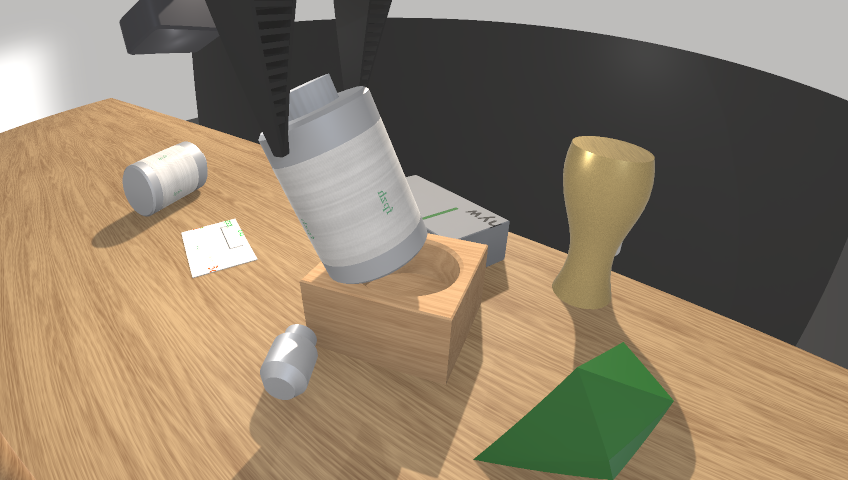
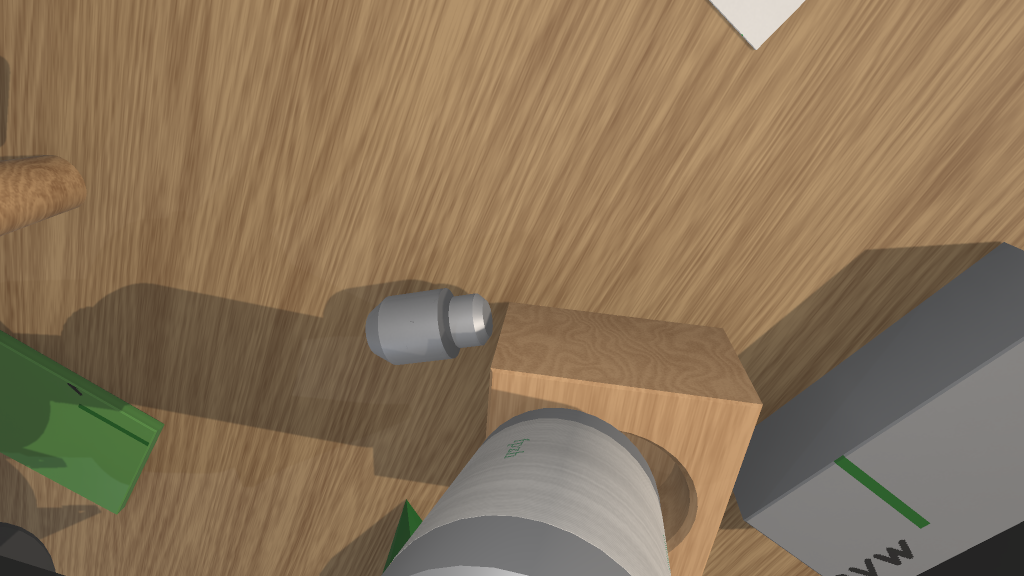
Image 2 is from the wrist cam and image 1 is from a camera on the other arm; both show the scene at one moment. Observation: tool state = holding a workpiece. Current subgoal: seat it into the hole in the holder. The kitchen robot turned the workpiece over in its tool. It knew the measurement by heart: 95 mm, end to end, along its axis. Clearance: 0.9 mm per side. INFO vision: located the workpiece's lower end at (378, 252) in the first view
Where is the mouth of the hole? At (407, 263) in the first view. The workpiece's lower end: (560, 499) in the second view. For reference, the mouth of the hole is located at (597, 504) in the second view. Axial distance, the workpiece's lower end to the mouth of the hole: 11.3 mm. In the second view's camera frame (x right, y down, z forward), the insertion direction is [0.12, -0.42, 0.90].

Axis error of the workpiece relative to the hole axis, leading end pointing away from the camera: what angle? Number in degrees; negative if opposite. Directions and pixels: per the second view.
21
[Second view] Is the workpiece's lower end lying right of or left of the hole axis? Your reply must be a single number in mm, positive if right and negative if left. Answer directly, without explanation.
-11
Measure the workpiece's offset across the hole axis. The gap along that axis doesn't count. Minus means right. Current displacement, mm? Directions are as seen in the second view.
11 mm
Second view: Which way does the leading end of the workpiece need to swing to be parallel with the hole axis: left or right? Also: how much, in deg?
5° left
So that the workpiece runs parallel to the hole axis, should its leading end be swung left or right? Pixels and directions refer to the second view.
Left
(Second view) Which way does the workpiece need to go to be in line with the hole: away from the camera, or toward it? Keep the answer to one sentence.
It needs to go away from the camera.
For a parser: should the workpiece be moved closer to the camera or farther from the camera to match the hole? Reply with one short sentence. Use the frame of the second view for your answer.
It should be moved farther from the camera.
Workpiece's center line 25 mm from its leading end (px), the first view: (359, 212)
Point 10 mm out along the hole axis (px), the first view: (407, 248)
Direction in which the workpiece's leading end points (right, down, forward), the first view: [0.34, 0.82, 0.46]
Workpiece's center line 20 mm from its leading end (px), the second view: (551, 535)
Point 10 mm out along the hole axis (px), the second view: (598, 530)
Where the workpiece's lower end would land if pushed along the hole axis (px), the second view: (562, 471)
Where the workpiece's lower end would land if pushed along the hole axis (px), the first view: (378, 270)
